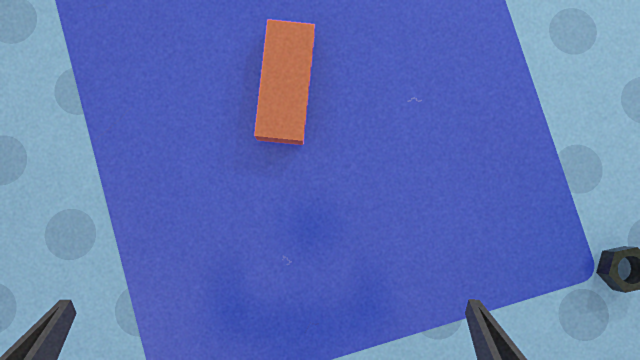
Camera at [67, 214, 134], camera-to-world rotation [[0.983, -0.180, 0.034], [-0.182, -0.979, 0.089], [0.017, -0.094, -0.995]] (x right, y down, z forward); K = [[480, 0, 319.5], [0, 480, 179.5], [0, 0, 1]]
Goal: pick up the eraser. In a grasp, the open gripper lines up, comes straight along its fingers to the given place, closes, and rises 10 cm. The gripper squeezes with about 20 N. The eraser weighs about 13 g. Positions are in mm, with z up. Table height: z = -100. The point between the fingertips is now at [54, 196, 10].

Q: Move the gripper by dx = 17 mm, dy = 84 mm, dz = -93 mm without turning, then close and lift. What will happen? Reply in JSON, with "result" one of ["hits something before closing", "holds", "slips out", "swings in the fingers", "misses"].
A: {"result": "misses"}

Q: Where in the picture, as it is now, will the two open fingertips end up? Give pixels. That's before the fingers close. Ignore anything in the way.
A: [186, 81] and [400, 83]

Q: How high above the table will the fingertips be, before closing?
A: 17 mm
